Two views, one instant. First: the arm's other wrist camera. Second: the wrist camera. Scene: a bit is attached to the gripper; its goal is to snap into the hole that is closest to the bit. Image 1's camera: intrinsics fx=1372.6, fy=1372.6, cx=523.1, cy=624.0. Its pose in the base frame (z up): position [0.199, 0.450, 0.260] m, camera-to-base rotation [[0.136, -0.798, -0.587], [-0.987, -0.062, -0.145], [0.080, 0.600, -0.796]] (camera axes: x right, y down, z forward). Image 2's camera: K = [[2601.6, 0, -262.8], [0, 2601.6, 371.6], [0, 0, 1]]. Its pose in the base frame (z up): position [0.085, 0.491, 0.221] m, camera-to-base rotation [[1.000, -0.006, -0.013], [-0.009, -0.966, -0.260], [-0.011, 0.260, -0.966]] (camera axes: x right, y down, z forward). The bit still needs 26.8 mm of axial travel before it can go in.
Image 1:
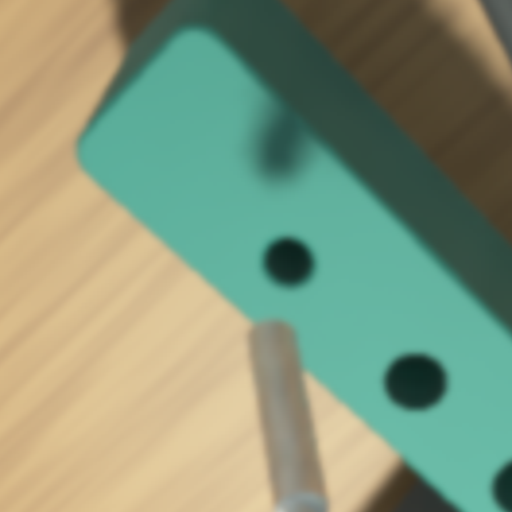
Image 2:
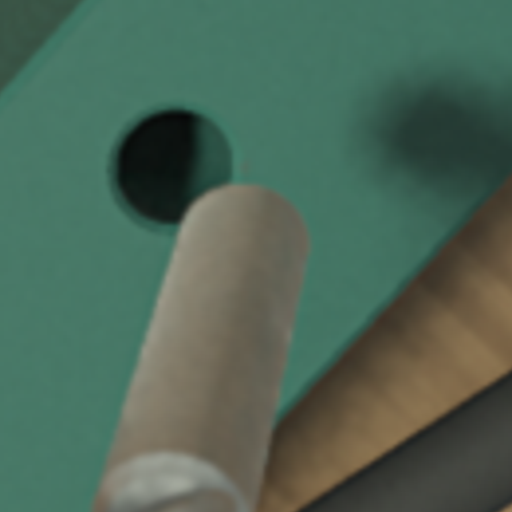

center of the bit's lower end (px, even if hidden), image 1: (271, 335)
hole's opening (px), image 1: (288, 262)
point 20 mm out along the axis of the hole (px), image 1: (280, 315)
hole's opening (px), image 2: (175, 168)
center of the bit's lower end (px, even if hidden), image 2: (245, 238)
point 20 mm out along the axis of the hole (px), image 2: (226, 230)
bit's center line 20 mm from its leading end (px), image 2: (205, 390)
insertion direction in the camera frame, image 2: [0.01, -0.26, 0.97]
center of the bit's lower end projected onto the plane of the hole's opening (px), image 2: (174, 154)
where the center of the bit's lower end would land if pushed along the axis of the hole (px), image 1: (282, 262)
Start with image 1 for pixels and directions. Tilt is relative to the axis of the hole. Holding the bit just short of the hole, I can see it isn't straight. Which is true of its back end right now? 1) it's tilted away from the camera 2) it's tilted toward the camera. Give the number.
1
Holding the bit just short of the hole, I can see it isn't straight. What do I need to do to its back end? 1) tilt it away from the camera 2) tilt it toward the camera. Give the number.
2
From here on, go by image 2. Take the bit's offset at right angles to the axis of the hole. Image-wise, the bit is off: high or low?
High
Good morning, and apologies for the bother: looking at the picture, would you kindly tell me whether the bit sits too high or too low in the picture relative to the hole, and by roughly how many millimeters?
Too high, by 1.0 mm
